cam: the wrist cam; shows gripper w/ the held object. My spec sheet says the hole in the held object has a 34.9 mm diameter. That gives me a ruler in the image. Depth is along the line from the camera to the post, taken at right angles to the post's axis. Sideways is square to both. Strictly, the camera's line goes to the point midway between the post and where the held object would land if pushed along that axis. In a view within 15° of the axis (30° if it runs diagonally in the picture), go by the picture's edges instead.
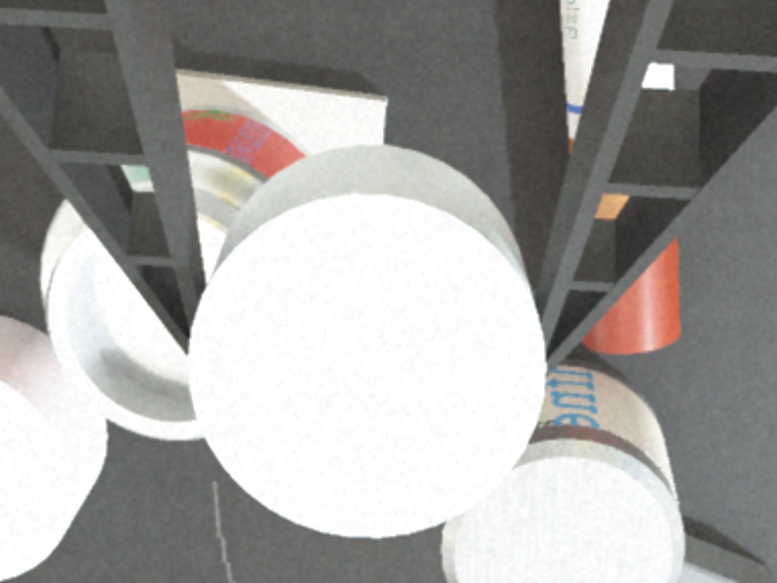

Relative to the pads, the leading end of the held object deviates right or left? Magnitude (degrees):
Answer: 0°
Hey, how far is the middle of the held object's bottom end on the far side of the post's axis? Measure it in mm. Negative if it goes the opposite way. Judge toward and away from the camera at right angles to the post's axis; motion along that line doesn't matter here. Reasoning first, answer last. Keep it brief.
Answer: Leading end at [370, 309], post at [164, 329]
Gap along the axis ≈ 10.5 mm
Pushed straight on, it lands at [377, 283]
Its miss has a component of 137.4 px toward the camera
Scale that way ≈ 7.16 px/mm
Offset = 137.4 / 7.16 = 19.2 mm
Answer: -19.2
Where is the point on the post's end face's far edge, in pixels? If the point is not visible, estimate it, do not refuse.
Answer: [123, 425]
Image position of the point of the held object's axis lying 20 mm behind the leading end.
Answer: [367, 365]
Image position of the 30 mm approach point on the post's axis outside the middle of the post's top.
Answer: [110, 413]
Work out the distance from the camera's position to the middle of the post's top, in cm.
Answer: 19.7 cm
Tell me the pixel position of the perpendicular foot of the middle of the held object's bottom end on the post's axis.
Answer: [147, 356]
